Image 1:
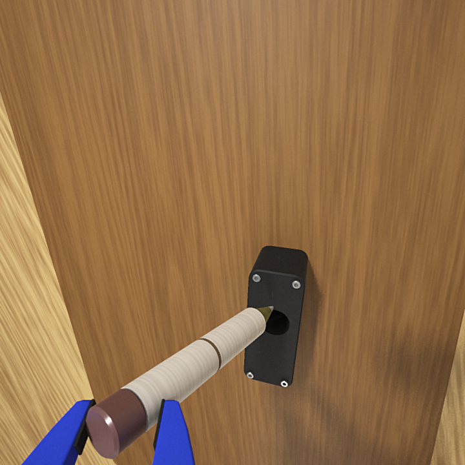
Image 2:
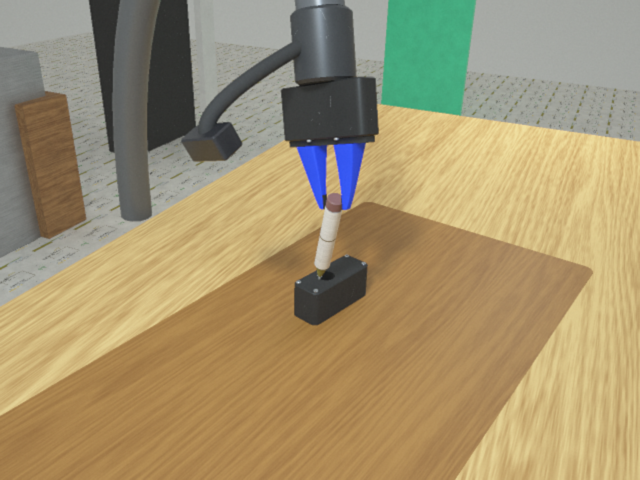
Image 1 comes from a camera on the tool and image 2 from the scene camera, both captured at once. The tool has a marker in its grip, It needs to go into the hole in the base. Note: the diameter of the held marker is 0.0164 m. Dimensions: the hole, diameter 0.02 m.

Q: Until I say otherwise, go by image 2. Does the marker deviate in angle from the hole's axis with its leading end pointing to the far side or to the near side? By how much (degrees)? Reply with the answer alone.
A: Far side, 20°

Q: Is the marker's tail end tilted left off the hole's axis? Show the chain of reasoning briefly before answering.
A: Leading end at (319, 278)
50 mm back along its center line: (325, 248)
If it were straight, that would be at (320, 237)
The difference has a component of 5.5 px right
At about 0.97 px/mm, that's 5.5 / 0.97 = 5.7 mm
Its tail end leans asin(5.7 / 50) = 7° that way, so its leading end points left
So: No

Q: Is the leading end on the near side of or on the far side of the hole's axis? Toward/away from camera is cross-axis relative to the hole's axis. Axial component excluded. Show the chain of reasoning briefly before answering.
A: Image 2: leading end at (319, 278), hole at (325, 275)
Image 1: leading end at (272, 307), hole at (274, 322)
Let g be the gap along the axis, d the offset away from image 2's camera, and s the offset to the right in image 2
s ≈ -7.4 mm
In image 2 it looks -3.6 mm out along the axis: 0.86 g + 0.51 d = -3.6
In image 1 it looks -3.4 mm across the axis (right is positive): 0.73 d - 0.68 s = -3.4
Solving: g = 2.7 mm, d = -11.6 mm
So: Near side

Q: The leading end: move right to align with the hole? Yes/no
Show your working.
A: Leading end at (319, 278), hole at (325, 275)
Gap along the axis ≈ 2.7 mm
Pushed straight in, it lands at (319, 280)
Its miss has a component of 6.8 px left
Scale that way ≈ 0.92 px/mm
Offset = 6.8 / 0.92 = 7.4 mm
So: Yes

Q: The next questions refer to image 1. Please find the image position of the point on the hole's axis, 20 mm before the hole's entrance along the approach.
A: (269, 343)

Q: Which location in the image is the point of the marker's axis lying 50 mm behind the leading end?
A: (229, 339)

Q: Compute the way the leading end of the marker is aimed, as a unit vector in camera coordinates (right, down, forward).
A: [0.54, -0.11, 0.83]

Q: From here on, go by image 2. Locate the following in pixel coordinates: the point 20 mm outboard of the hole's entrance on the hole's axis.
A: (326, 259)

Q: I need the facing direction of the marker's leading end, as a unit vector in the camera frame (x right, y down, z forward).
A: [-0.13, 0.67, 0.73]

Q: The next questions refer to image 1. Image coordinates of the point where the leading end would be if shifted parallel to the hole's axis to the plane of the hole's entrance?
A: (273, 304)
